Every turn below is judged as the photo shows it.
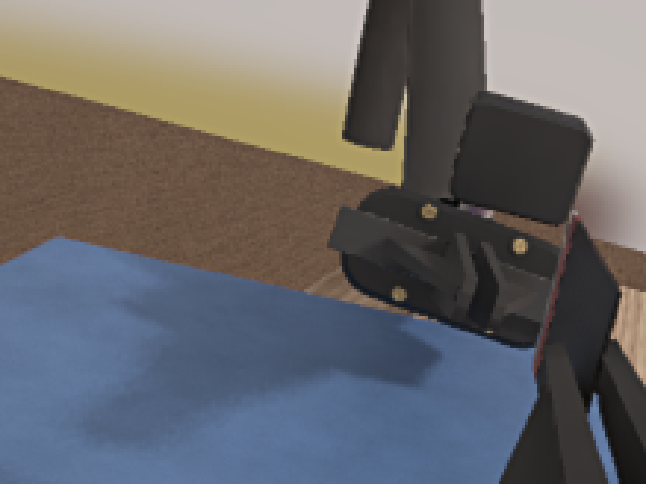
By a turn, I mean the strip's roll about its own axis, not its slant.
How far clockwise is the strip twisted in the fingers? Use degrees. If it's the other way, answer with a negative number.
19
